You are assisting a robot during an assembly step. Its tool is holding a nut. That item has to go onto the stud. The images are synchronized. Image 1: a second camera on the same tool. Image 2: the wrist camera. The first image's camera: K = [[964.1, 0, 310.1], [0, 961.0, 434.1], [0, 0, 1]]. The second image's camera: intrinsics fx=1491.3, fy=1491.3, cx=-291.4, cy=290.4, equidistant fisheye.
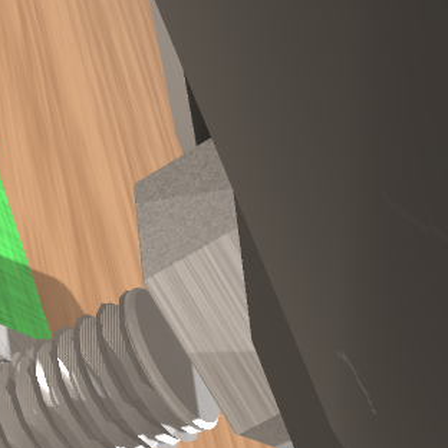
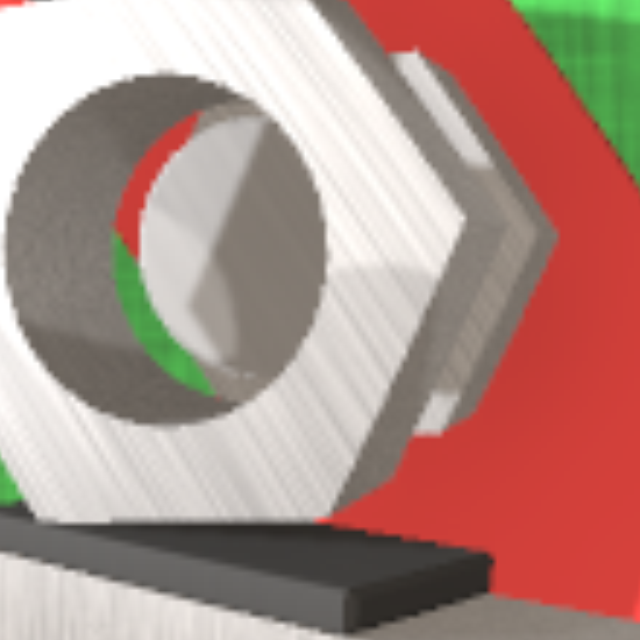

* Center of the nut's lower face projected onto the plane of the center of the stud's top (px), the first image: [172, 349]
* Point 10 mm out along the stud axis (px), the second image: [210, 245]
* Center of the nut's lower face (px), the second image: [248, 251]
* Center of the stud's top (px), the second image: [255, 246]
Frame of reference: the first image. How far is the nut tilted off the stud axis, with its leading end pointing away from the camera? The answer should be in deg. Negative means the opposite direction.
0
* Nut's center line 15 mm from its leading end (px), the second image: [170, 250]
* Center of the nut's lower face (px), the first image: [216, 325]
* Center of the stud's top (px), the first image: [179, 356]
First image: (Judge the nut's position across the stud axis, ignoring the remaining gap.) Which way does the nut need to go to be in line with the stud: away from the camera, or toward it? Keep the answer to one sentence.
It needs to go away from the camera.
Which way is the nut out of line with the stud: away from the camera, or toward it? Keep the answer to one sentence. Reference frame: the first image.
It is out of line toward the camera.
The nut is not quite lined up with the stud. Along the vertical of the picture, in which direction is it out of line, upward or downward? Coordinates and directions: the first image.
Upward
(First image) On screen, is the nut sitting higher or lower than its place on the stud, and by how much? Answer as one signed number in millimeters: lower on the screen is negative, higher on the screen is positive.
+1 mm
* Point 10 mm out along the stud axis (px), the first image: [249, 317]
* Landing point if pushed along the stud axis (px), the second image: [274, 251]
